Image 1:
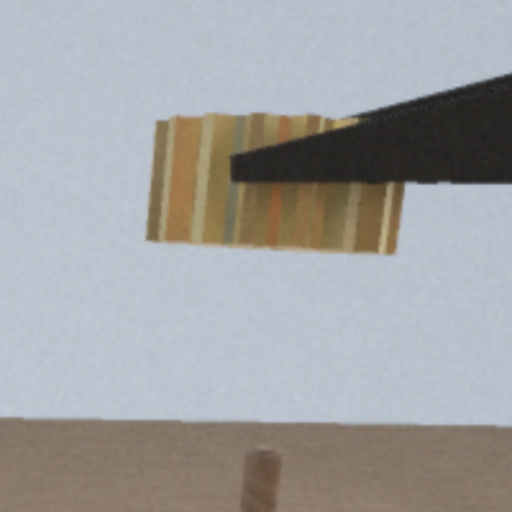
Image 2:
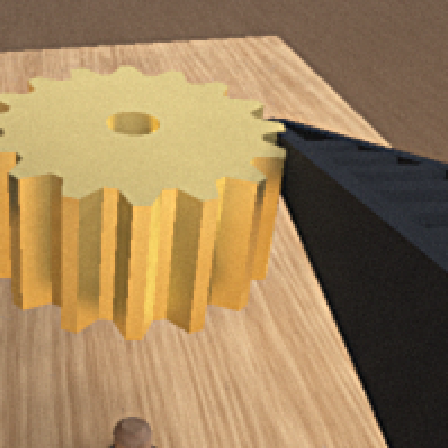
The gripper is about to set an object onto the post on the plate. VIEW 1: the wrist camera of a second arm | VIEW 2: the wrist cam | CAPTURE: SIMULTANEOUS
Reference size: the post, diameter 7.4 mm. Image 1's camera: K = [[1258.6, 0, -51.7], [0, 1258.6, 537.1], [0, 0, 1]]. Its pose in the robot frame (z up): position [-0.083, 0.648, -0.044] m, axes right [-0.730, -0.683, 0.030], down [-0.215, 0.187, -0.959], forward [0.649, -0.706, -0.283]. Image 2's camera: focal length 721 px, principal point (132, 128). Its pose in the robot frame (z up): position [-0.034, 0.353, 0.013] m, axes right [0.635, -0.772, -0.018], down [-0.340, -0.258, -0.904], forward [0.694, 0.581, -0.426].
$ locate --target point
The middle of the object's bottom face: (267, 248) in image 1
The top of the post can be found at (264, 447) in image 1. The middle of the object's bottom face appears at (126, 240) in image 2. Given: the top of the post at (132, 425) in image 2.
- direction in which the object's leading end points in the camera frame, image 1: [-0.06, 0.97, 0.22]
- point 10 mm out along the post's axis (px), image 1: (269, 399)
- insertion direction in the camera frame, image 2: [0.02, 0.90, 0.43]
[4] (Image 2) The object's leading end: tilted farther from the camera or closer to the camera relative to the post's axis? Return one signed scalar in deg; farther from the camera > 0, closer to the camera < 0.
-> 1
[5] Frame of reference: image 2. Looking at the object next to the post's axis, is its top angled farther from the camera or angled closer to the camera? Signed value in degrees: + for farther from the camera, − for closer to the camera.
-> -1
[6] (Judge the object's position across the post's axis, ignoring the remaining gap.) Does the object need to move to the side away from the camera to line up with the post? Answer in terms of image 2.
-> No
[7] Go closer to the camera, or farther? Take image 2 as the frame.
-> Closer.
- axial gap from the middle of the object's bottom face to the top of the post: 40 mm
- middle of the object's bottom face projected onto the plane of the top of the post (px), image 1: (247, 447)
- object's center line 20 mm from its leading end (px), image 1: (279, 141)
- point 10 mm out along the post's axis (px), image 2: (131, 386)
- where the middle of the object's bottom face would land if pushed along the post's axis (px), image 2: (131, 411)
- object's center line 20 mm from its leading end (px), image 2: (132, 137)
